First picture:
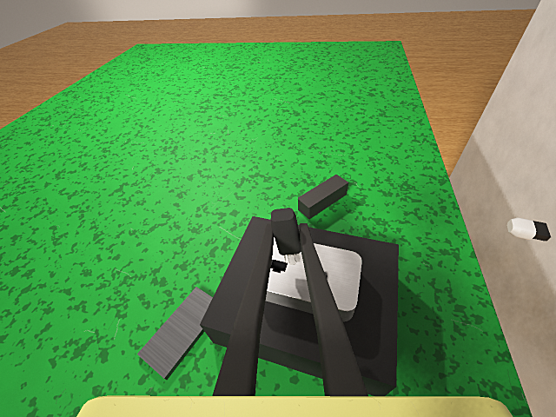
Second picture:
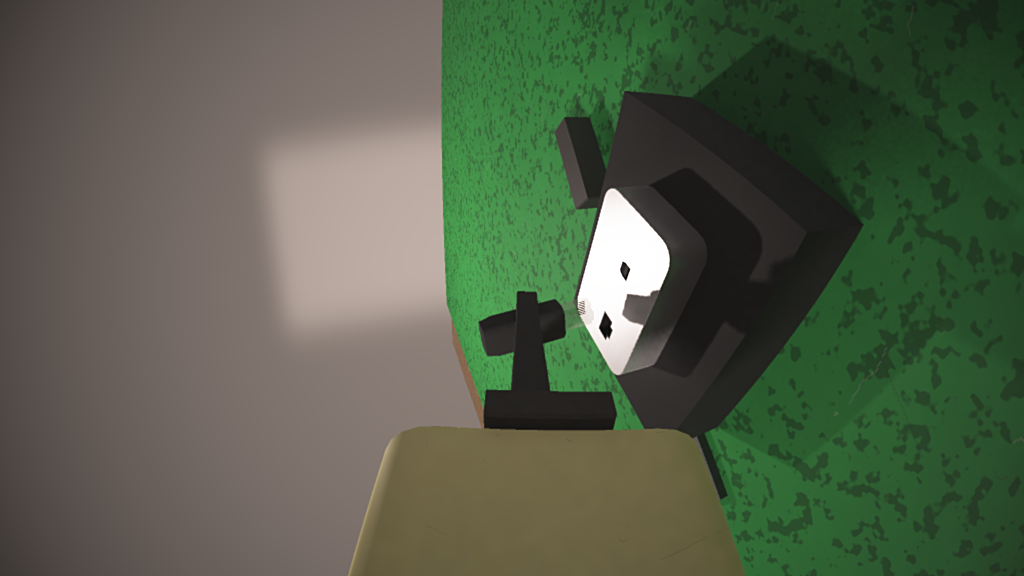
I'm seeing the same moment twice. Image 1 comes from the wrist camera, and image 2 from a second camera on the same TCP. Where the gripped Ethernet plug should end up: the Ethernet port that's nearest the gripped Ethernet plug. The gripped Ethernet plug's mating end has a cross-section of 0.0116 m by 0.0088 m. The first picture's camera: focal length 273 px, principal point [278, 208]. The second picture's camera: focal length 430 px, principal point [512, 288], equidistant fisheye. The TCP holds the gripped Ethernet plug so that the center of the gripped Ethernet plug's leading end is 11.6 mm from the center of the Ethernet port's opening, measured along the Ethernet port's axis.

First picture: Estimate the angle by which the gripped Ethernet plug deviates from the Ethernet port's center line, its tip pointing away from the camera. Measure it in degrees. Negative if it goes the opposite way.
-2

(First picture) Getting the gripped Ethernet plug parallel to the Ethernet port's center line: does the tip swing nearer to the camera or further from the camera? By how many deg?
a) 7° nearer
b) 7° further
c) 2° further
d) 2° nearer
c

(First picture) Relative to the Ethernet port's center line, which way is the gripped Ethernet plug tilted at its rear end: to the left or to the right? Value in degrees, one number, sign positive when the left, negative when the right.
6

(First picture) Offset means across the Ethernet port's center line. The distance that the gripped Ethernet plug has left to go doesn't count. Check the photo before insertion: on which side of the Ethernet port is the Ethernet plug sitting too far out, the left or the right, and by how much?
The right, 12.2 mm

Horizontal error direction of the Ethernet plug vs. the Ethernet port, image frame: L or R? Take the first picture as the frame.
R

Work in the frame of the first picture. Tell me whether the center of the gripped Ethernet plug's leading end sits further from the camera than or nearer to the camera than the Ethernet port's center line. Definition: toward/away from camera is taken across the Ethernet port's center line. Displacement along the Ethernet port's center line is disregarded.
nearer

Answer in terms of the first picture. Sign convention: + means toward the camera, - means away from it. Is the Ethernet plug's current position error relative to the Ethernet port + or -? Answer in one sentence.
The error is +.

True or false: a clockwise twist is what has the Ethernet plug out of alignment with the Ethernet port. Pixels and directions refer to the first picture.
False

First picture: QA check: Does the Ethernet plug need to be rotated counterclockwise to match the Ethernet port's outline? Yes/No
No

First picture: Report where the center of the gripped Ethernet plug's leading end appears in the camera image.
[292, 259]

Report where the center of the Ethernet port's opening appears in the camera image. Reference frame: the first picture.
[278, 265]

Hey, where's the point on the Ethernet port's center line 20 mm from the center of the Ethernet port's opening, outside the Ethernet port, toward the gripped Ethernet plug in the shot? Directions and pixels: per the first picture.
[277, 251]

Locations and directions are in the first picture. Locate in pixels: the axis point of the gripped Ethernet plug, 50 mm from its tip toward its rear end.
[282, 217]

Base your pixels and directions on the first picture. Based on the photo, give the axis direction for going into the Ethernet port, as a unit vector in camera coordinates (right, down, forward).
[0.06, 0.68, 0.73]

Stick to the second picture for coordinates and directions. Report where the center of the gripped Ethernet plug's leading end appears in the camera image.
[588, 310]

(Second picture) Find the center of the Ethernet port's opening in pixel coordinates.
[605, 325]

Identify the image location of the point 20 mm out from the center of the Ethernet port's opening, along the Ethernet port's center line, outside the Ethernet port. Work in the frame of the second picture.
[570, 332]

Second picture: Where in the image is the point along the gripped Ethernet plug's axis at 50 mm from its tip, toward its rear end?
[488, 337]

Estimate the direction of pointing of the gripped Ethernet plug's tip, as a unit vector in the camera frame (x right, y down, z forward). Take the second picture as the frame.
[0.95, -0.24, 0.21]

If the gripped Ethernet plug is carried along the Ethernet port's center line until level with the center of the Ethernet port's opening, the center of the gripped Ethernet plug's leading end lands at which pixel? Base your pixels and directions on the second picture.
[609, 305]

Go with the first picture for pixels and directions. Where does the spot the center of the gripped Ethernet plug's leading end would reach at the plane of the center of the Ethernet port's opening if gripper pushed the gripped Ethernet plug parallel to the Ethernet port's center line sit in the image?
[293, 266]
